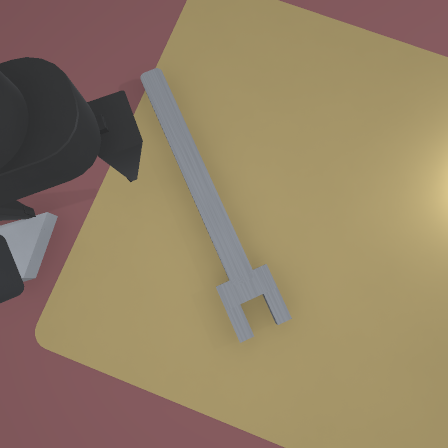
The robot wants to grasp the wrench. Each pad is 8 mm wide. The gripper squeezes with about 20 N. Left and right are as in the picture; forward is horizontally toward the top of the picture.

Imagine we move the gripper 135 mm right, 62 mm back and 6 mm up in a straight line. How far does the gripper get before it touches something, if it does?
All the way
